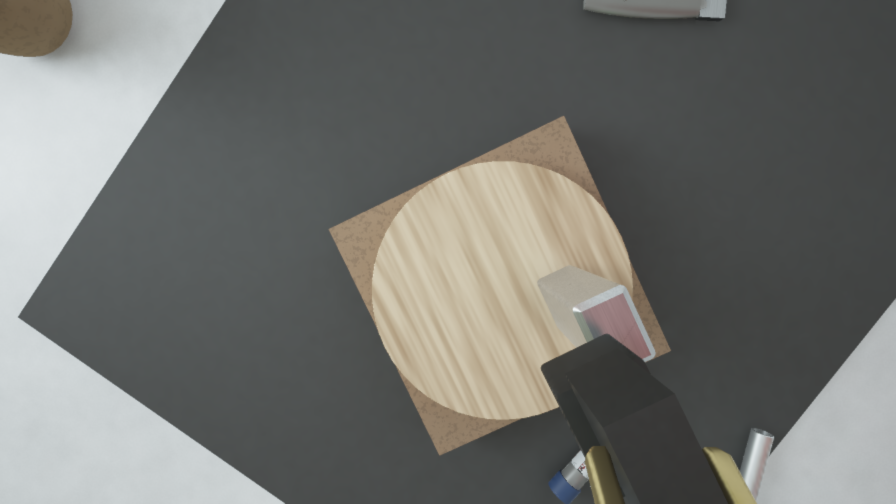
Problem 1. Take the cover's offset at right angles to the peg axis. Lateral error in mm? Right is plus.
-7.2 mm
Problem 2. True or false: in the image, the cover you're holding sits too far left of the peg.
True
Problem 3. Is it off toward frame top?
No
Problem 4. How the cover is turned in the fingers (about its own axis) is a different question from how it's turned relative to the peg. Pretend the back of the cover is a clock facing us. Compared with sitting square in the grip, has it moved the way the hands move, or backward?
It has moved backward, 27°.
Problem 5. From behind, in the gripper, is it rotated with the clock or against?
against
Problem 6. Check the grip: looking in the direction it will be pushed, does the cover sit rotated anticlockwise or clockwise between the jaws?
It sits rotated anticlockwise between the jaws.
